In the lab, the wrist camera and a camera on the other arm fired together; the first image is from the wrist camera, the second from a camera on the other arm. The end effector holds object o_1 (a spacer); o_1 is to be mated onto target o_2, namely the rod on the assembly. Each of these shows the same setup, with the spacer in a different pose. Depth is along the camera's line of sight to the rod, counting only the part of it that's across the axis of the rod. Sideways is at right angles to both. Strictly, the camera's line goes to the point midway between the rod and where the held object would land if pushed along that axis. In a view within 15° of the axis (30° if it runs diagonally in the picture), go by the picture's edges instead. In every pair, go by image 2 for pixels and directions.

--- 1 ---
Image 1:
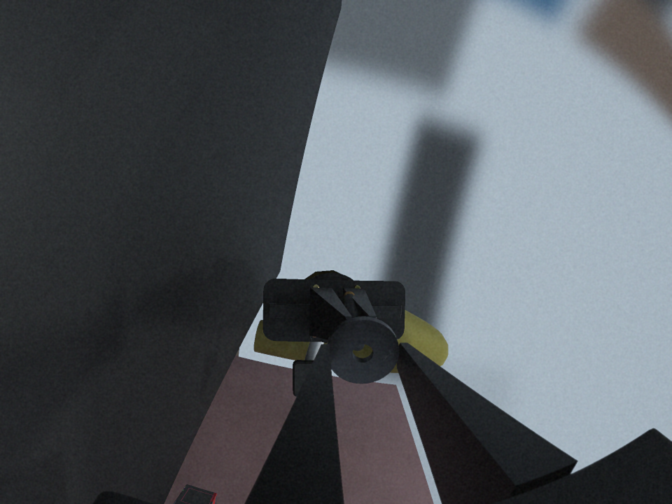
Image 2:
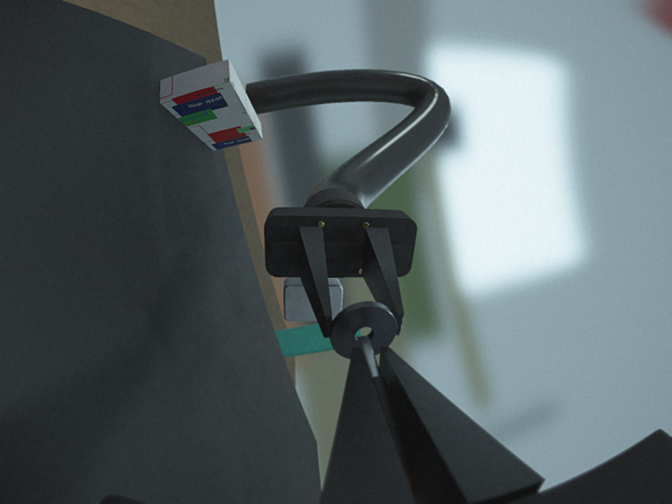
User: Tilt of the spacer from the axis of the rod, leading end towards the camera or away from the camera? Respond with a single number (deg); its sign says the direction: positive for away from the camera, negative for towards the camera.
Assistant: +1

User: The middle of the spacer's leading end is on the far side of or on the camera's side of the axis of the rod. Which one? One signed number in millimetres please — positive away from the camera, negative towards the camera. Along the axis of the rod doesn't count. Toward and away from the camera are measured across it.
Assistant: +0.7

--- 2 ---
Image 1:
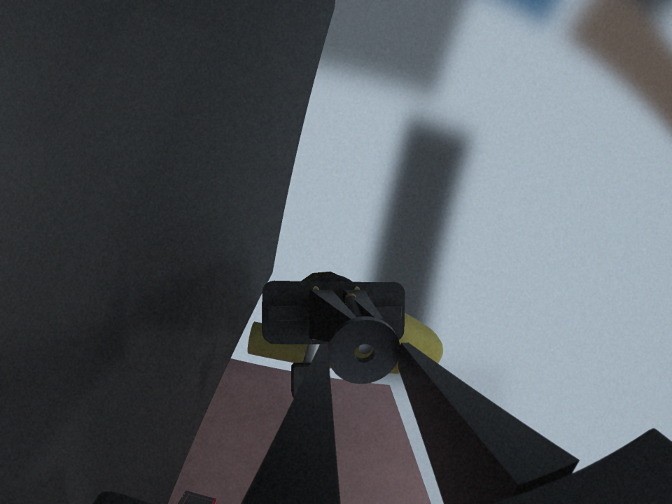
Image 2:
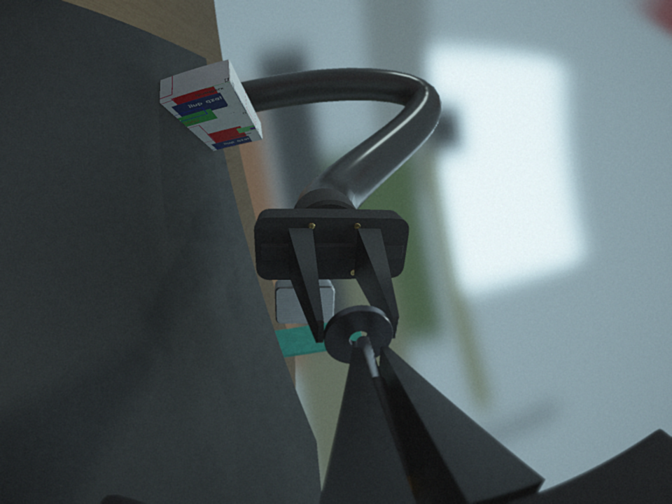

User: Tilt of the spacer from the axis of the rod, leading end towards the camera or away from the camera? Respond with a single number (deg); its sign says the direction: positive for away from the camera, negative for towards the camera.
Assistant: 0

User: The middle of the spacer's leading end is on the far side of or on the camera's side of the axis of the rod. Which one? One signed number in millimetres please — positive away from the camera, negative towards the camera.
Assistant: 0.0

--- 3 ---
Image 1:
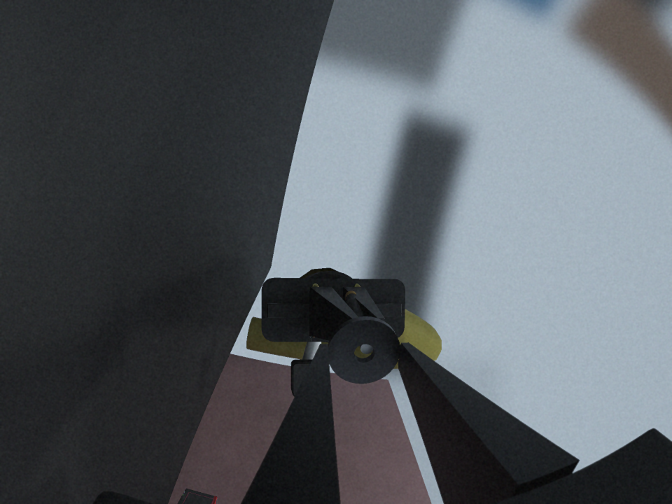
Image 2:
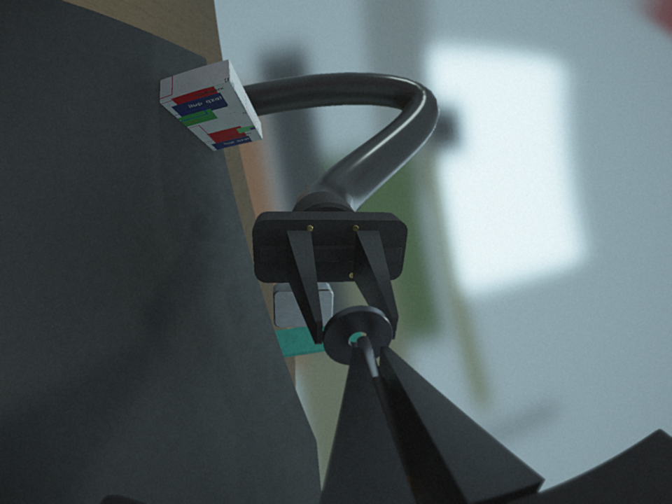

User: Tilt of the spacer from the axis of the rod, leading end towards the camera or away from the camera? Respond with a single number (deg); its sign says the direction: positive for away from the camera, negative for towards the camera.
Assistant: -1

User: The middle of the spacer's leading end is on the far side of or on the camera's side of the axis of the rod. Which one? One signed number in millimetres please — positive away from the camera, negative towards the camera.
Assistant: -0.7

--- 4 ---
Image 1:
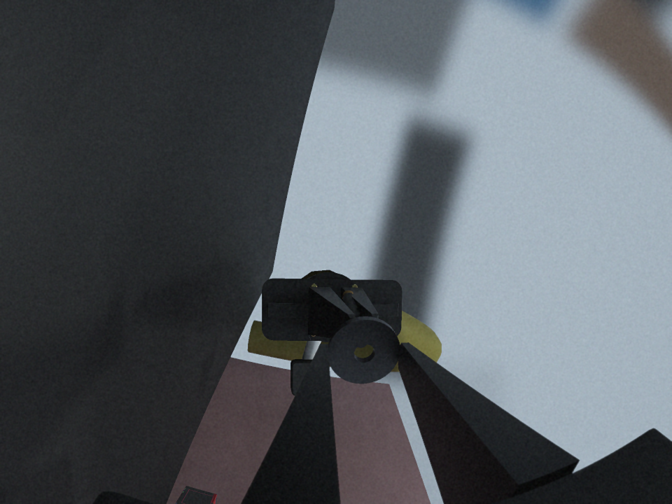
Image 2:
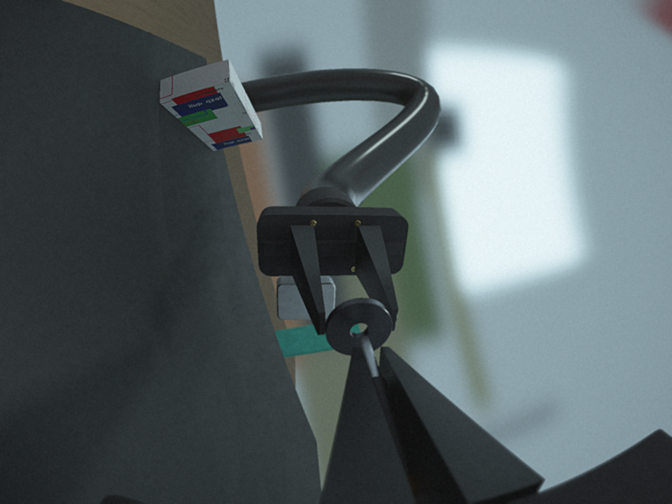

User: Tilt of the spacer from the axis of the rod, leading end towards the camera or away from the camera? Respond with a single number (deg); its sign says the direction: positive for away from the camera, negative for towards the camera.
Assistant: 0

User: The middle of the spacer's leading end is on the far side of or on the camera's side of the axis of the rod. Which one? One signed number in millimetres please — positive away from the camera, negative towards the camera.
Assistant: 0.0

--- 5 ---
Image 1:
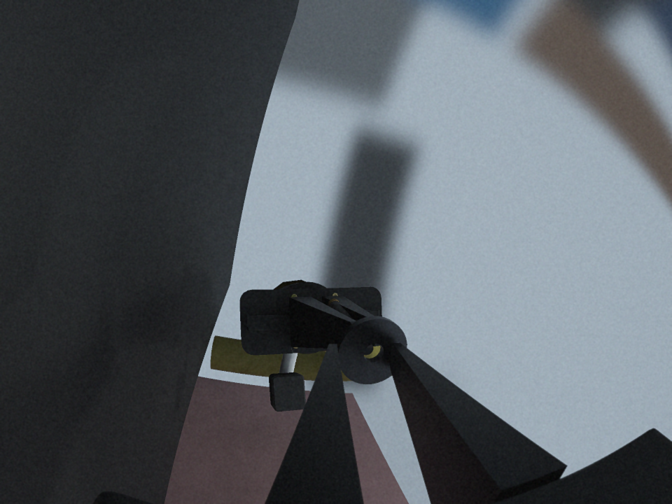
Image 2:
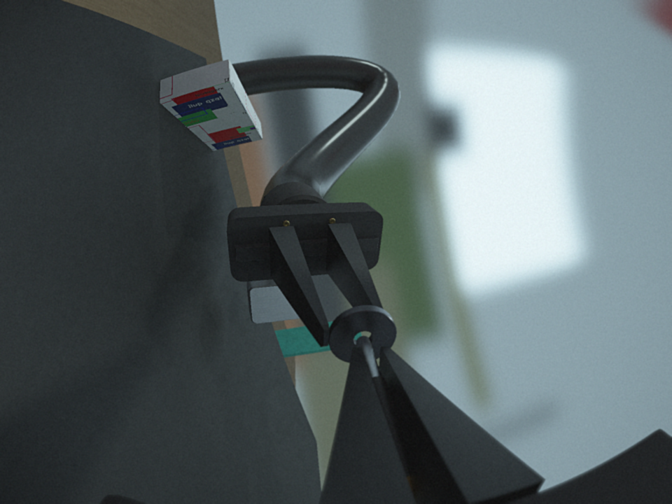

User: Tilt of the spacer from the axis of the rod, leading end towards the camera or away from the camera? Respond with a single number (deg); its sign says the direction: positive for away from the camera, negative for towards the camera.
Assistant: 0

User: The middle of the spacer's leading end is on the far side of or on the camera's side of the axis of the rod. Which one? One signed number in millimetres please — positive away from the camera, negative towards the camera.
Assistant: +1.2

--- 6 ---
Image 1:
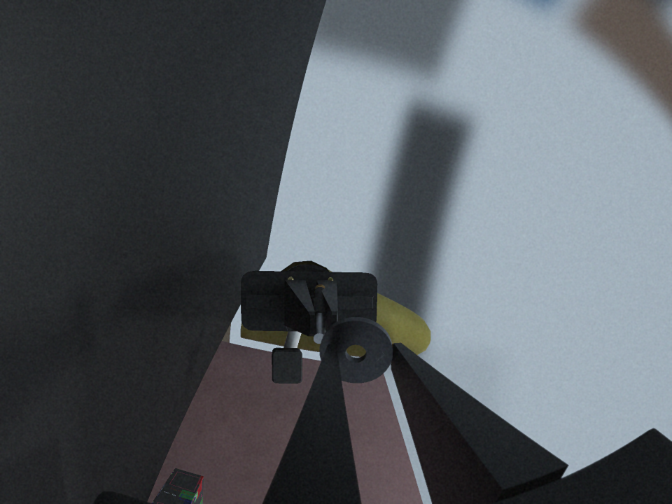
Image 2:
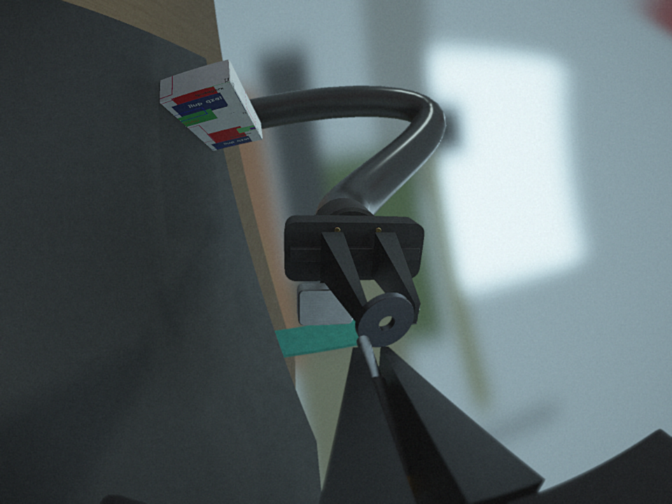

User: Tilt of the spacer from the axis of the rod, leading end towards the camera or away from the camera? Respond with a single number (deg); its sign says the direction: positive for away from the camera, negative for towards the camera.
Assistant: +3

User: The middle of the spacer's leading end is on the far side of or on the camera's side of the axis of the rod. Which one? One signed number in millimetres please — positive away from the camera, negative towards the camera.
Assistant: +10.1
